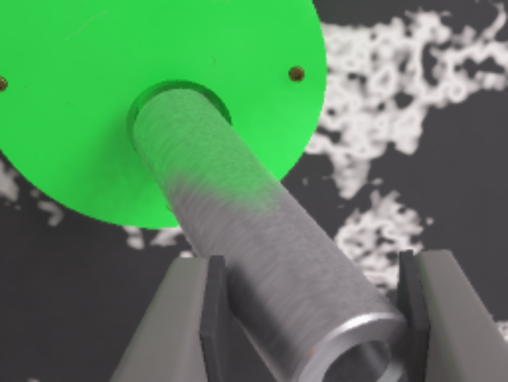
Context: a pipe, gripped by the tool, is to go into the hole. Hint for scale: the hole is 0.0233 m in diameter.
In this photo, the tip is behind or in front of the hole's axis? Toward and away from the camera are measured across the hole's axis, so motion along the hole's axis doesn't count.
in front
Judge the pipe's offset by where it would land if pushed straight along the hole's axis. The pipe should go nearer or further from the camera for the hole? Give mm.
Further, 2.9 mm.
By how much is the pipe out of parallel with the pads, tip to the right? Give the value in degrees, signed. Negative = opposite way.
-26
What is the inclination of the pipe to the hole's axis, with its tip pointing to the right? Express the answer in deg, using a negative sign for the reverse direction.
-20
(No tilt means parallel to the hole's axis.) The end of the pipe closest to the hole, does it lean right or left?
It leans left.
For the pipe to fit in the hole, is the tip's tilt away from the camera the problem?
Yes
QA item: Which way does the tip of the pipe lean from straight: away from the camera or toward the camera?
The tip leans 4° away from the camera.
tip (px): (175, 129)
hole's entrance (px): (179, 128)
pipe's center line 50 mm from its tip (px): (257, 243)
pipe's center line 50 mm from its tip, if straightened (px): (166, 259)
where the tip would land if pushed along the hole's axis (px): (177, 118)
